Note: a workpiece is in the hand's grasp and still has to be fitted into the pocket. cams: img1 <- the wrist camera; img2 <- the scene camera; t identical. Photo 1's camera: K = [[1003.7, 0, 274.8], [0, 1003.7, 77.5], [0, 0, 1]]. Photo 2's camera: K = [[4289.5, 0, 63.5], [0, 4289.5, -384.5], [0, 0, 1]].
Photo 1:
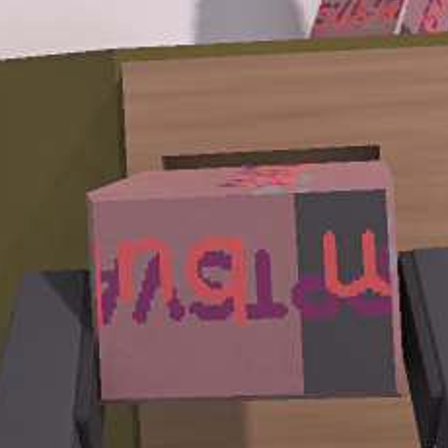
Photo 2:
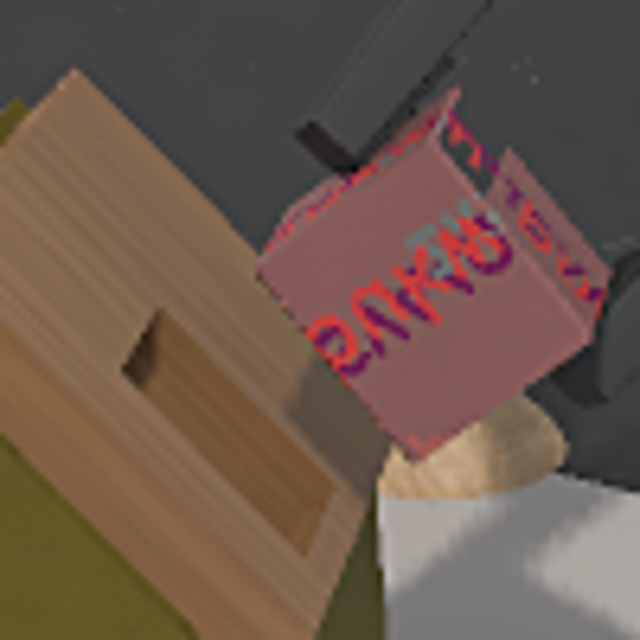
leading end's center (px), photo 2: [345, 337]
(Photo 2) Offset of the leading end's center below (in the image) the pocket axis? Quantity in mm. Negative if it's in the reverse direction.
+1.0
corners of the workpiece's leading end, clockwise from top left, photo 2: [286, 218], [433, 398], [408, 461], [255, 274]
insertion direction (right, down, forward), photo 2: [-0.67, 0.67, 0.31]
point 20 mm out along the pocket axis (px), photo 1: [276, 249]
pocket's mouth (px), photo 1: [274, 226]
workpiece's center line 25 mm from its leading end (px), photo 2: [504, 223]
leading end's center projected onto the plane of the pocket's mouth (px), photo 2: [236, 435]
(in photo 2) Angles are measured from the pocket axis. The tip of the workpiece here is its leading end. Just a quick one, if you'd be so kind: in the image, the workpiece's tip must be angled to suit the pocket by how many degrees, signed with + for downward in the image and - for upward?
+5.6°
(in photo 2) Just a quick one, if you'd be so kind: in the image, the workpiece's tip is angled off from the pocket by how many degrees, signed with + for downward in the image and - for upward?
-5.6°
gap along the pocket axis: 19.4 mm
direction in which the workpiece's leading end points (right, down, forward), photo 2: [-0.74, 0.60, 0.32]
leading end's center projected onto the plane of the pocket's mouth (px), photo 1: [267, 227]
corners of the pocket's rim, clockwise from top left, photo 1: [161, 156], [379, 144], [387, 297], [169, 309]
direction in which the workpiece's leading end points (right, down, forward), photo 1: [0.08, 0.01, 1.00]
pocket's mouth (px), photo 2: [230, 429]
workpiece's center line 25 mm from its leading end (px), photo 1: [246, 288]
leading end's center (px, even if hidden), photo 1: [268, 248]
